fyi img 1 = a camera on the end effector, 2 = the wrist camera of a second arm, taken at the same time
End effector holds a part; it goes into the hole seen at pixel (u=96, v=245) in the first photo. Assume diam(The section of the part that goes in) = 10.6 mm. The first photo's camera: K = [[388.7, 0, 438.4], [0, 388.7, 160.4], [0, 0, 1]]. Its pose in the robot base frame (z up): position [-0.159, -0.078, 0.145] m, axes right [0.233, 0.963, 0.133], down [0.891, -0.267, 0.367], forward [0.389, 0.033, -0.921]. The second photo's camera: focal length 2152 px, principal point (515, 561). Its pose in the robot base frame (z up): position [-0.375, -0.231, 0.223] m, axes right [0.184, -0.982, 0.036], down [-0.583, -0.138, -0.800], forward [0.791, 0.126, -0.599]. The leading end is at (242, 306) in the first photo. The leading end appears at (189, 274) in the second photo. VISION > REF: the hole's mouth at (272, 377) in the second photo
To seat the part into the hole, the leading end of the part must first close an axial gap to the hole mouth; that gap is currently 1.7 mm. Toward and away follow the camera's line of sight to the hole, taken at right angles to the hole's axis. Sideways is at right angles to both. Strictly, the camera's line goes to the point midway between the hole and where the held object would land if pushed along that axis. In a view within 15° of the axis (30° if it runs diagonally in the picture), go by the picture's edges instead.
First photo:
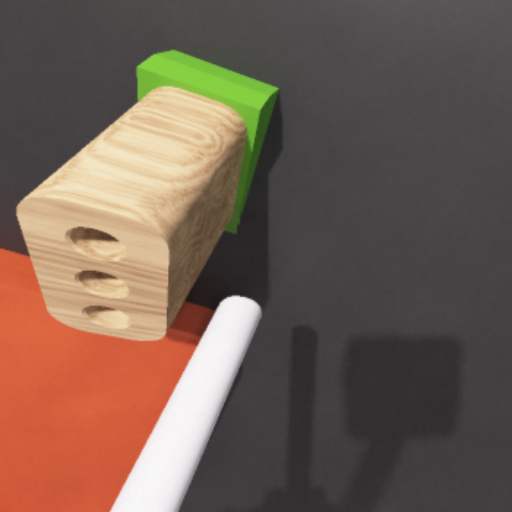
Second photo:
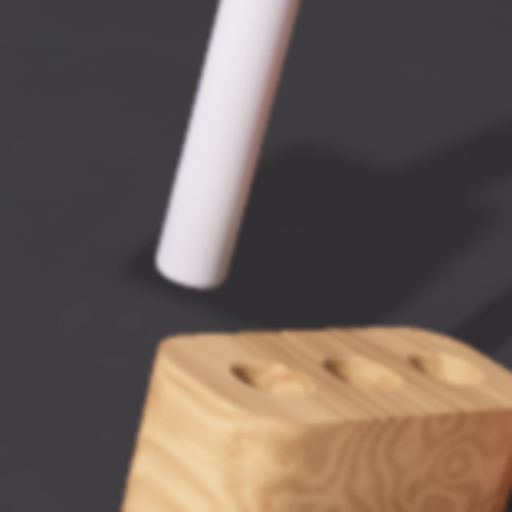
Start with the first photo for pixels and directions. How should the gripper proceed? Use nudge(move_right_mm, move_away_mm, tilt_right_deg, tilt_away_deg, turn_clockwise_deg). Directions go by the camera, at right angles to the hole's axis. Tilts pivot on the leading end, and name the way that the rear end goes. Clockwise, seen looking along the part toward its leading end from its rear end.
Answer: nudge(-35.2, -1.5, 2, -1, 0)
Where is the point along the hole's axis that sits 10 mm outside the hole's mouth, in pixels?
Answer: (63, 283)
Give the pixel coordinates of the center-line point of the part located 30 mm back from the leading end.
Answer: (177, 442)
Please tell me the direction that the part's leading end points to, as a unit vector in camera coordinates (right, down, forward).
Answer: [0.04, -0.62, 0.79]
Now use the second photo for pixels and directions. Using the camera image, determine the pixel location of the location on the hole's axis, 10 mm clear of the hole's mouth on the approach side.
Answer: (288, 312)
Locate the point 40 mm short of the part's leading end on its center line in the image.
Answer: (254, 22)
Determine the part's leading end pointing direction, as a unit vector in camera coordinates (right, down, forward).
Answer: [-0.30, 0.86, 0.41]
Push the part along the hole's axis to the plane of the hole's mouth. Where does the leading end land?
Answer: (187, 284)
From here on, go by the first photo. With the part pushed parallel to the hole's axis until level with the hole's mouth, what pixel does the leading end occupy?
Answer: (245, 300)
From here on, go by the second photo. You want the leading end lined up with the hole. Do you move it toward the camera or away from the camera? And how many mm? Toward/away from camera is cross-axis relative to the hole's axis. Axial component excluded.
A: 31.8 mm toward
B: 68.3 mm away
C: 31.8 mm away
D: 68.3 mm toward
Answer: A
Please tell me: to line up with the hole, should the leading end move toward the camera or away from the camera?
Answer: toward
